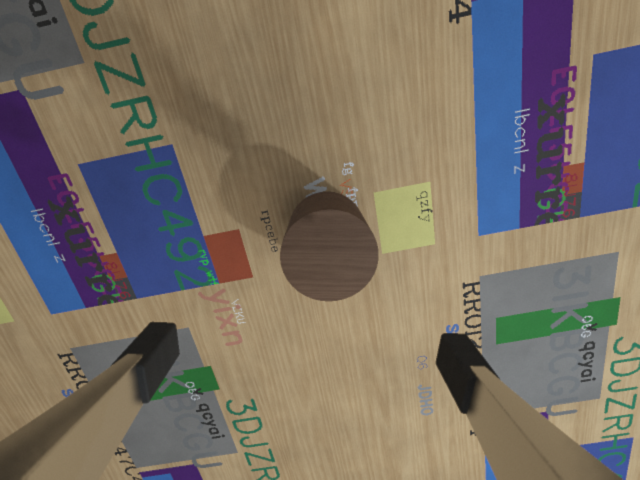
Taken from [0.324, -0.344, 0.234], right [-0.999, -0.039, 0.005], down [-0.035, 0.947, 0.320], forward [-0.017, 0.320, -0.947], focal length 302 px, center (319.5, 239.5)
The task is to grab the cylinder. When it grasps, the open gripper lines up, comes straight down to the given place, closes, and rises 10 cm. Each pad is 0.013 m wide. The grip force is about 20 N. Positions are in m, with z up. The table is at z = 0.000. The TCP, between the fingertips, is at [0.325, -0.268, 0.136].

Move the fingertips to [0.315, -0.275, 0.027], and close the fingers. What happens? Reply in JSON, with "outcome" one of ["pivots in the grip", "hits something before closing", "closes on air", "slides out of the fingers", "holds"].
{"outcome": "holds"}

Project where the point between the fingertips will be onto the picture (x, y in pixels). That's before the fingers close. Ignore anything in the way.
[327, 238]
